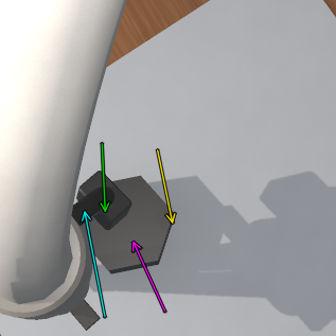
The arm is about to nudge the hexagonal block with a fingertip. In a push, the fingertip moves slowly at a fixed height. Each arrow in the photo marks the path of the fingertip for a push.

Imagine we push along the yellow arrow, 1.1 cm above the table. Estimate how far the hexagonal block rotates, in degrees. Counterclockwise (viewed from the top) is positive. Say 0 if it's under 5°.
-17
